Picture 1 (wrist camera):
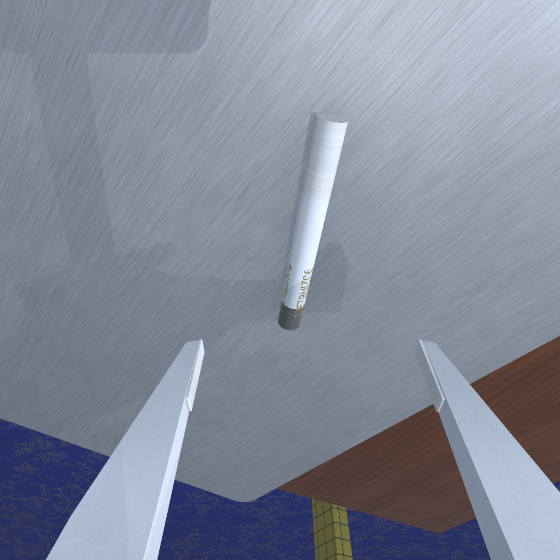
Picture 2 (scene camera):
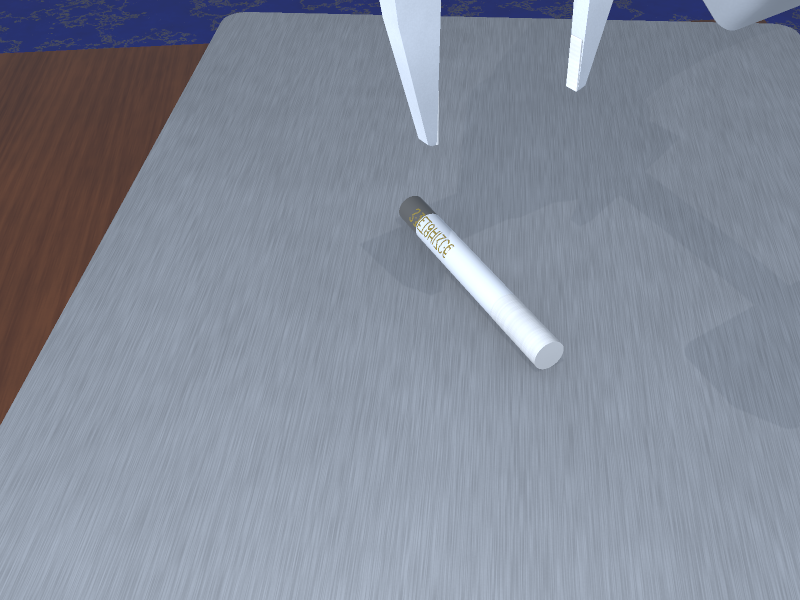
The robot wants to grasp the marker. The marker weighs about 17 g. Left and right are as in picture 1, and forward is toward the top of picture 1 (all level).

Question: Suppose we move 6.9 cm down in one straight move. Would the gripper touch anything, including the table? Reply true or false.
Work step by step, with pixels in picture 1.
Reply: Path of the gripper's tip: (309, 345) to (302, 246)
Height above the table: 10.6 cm to 3.7 cm
Nothing is in the way.
Answer: false

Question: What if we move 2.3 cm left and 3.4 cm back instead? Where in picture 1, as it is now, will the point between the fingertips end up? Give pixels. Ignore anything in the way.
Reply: (252, 398)

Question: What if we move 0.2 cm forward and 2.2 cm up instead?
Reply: (313, 391)

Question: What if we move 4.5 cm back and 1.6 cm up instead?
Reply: (306, 449)

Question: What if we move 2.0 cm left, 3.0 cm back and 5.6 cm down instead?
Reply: (263, 307)
